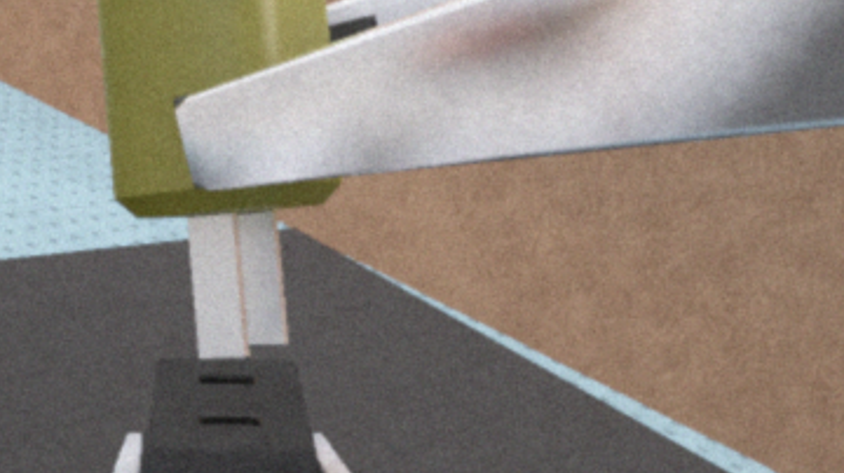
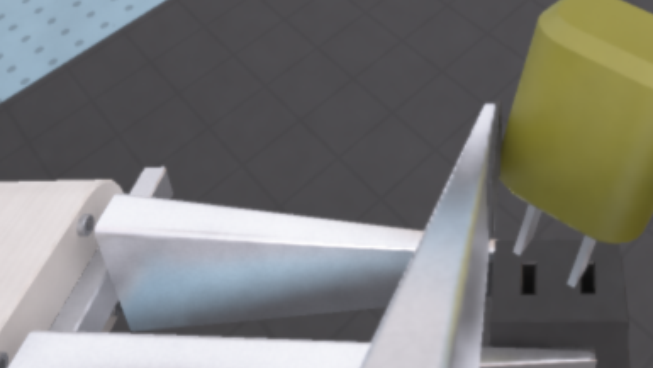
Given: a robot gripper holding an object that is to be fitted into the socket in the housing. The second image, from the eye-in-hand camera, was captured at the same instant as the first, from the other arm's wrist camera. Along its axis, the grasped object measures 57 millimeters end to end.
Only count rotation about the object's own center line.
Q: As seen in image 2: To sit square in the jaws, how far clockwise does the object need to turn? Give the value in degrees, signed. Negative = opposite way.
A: -26.2
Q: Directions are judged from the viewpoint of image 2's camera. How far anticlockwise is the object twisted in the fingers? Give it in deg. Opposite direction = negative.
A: -26.2
